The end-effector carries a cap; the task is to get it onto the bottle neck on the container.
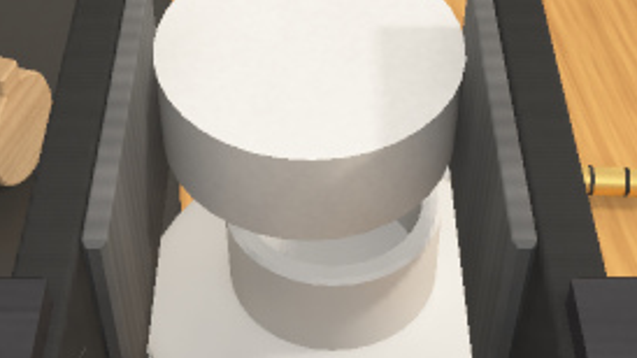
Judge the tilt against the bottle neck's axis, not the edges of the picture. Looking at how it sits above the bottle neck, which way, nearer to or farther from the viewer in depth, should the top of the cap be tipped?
Away from the viewer
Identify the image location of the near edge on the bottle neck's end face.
(334, 278)
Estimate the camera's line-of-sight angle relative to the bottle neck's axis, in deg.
42
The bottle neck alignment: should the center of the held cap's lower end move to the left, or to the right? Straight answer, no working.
Right
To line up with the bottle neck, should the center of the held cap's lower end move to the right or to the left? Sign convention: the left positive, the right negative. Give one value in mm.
-2.4
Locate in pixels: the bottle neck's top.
(332, 195)
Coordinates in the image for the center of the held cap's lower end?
(308, 126)
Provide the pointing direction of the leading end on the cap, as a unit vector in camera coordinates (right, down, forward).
[-0.01, 0.73, 0.69]
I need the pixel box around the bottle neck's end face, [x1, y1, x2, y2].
[229, 123, 437, 278]
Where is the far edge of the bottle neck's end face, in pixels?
(331, 122)
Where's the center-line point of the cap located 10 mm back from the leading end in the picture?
(309, 51)
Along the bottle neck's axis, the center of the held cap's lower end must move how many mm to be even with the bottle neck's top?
12.1 mm
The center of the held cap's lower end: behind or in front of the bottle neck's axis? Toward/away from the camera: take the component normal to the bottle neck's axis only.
In front
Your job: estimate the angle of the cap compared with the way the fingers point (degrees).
89
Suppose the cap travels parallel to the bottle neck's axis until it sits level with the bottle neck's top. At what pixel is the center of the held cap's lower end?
(310, 209)
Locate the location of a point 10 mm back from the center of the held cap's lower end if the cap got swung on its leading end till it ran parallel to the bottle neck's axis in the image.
(307, 48)
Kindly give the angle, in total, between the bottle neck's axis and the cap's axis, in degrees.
3
